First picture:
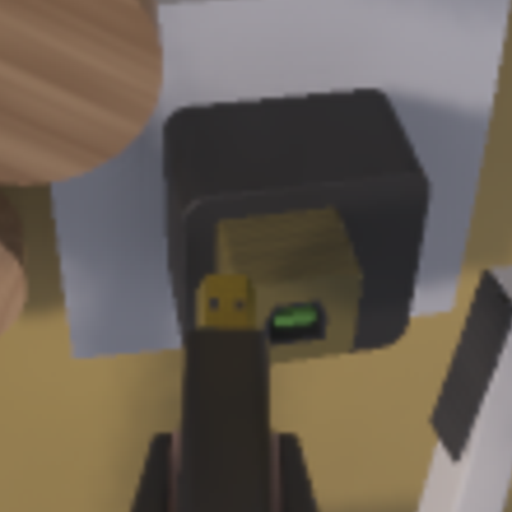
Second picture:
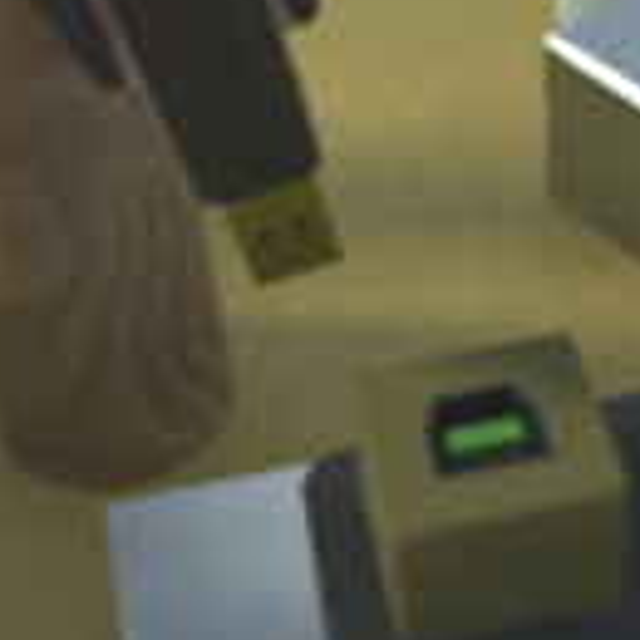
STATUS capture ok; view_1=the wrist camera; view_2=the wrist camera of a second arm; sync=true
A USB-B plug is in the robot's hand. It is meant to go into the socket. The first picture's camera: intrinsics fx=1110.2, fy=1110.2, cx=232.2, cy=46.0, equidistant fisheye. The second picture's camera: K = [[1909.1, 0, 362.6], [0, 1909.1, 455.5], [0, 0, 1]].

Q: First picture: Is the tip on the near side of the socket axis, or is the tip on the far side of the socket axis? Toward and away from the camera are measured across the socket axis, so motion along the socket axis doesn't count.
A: near side
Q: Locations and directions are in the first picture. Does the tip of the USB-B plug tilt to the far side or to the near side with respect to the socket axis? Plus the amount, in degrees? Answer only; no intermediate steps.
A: far side, 2.1°
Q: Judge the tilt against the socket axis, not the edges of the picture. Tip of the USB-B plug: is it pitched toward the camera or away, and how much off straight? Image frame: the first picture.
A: Away, 2.1°
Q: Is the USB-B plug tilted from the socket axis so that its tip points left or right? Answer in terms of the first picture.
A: right
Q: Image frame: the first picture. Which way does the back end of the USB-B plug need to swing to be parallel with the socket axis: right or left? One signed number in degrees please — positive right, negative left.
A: 9.9
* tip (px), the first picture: [226, 291]
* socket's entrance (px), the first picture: [295, 323]
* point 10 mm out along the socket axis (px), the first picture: [309, 371]
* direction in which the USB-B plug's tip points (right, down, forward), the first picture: [0.00, -0.56, 0.83]
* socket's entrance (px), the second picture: [483, 428]
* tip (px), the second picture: [294, 249]
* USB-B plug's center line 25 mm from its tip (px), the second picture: [204, 25]
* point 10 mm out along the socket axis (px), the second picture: [479, 345]
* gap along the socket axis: 8.0 mm
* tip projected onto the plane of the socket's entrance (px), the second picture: [304, 314]
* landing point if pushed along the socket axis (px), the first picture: [217, 252]
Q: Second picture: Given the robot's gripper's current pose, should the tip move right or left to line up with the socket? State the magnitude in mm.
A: right, 14.6 mm
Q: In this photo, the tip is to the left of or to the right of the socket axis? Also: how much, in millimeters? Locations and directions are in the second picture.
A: left, 14.6 mm
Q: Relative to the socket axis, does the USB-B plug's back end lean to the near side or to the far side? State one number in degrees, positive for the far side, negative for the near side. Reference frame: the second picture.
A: -1.2
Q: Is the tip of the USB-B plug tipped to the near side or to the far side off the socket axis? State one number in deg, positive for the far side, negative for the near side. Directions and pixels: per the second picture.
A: 1.2
